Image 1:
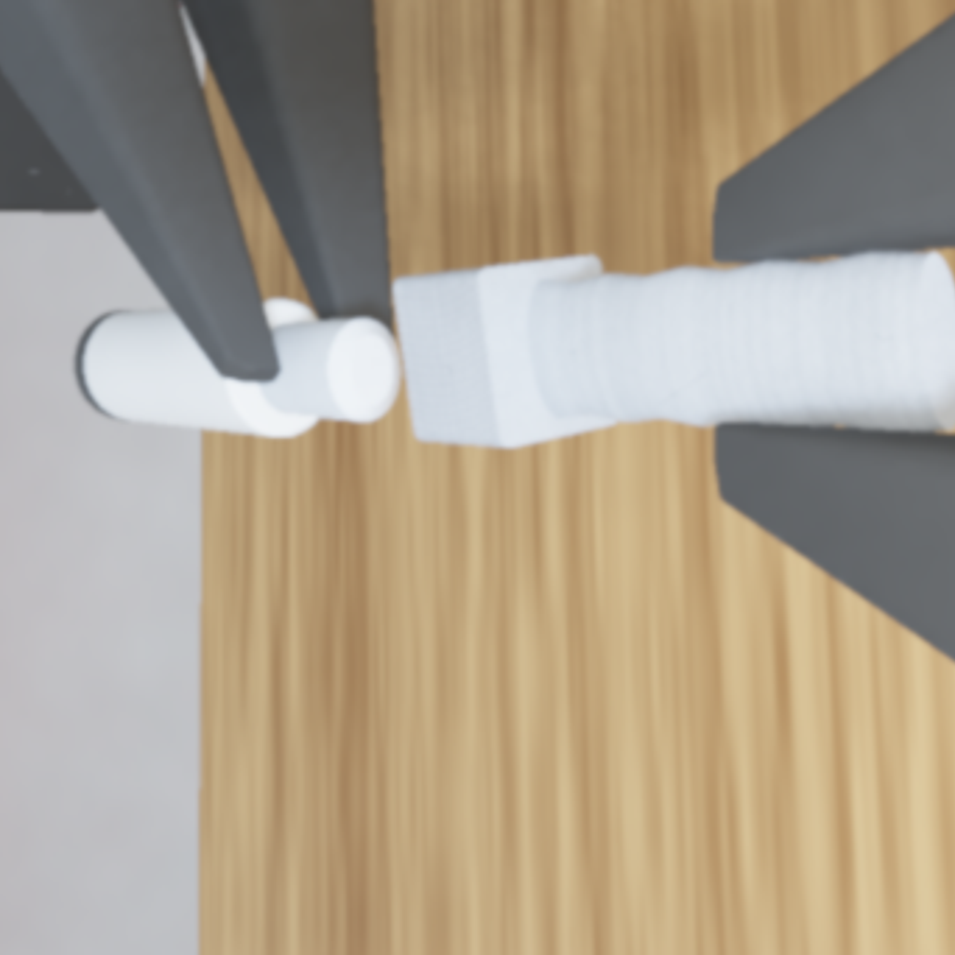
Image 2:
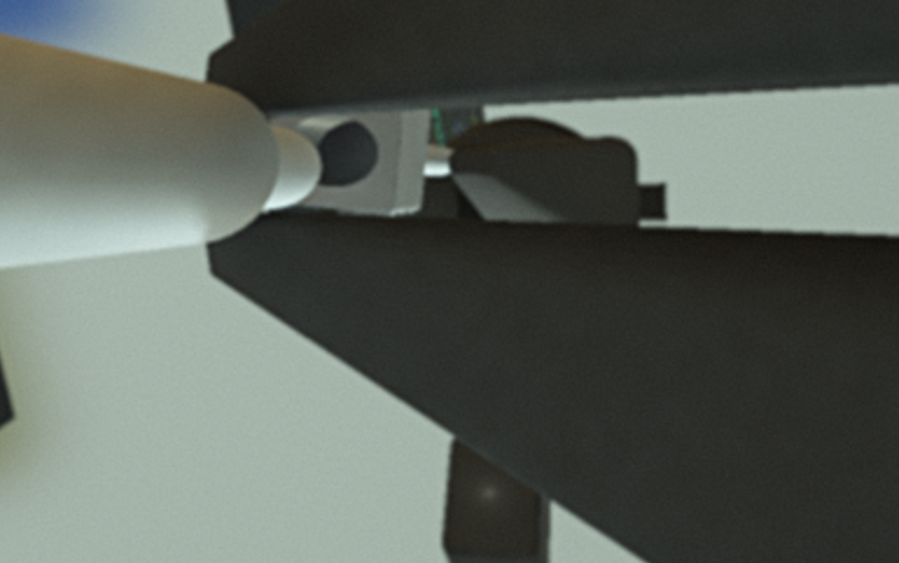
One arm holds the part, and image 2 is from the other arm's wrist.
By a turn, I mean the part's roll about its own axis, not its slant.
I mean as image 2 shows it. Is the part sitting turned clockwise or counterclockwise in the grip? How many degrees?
8° clockwise

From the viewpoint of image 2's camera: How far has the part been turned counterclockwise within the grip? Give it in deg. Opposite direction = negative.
-8

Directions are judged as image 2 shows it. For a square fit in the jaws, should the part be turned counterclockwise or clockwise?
counterclockwise

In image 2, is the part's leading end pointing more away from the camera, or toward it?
toward
